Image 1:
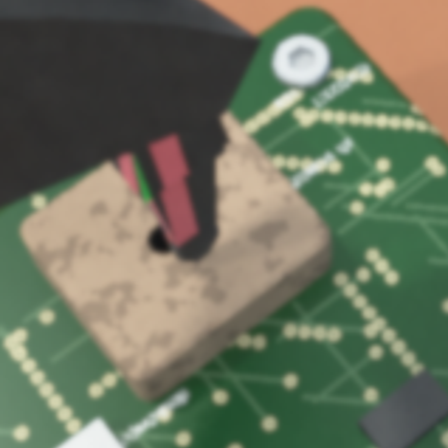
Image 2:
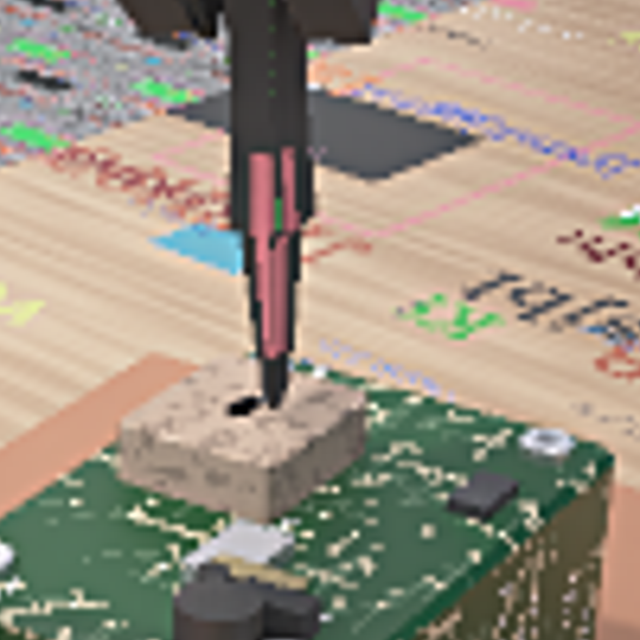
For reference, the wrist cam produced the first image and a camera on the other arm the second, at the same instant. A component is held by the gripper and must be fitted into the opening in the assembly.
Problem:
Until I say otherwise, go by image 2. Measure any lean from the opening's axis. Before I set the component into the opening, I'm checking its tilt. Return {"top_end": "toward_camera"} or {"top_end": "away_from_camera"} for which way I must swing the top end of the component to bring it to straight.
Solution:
{"top_end": "toward_camera"}
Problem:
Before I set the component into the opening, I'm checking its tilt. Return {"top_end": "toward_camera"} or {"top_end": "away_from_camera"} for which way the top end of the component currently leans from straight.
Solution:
{"top_end": "away_from_camera"}
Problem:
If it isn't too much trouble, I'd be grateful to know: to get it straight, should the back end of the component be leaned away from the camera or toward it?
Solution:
Toward
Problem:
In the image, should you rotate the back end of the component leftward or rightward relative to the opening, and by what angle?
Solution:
Rightward, 3.8°
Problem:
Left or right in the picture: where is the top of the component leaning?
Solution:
Left
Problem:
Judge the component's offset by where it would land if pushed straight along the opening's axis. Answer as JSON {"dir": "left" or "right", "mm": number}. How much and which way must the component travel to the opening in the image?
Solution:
{"dir": "left", "mm": 2.8}
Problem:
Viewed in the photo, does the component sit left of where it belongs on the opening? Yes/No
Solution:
No
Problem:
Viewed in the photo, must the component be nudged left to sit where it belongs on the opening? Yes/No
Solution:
Yes
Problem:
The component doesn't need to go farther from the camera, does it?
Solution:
Yes, it does.
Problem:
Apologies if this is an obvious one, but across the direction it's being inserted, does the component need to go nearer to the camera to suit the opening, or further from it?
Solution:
further
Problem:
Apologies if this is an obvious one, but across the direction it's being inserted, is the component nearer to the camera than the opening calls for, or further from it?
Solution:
nearer
